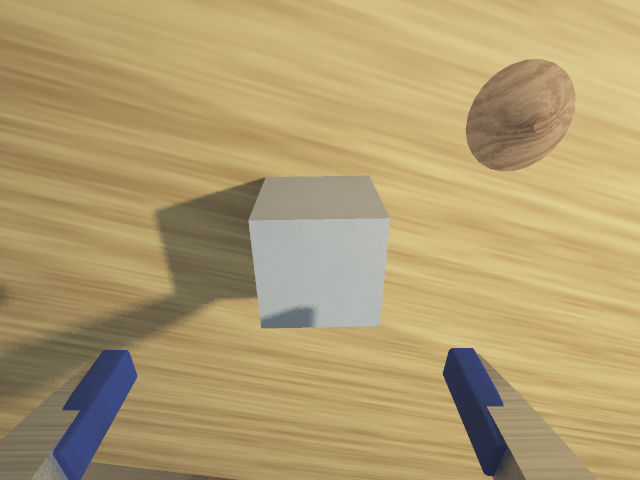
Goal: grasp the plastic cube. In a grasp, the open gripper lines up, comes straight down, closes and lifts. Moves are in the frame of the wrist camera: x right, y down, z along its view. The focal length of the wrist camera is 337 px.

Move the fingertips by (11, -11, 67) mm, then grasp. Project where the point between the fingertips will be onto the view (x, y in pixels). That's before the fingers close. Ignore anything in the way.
(325, 291)

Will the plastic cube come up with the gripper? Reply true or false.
true

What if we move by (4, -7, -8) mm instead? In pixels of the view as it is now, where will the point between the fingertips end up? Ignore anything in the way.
(302, 345)
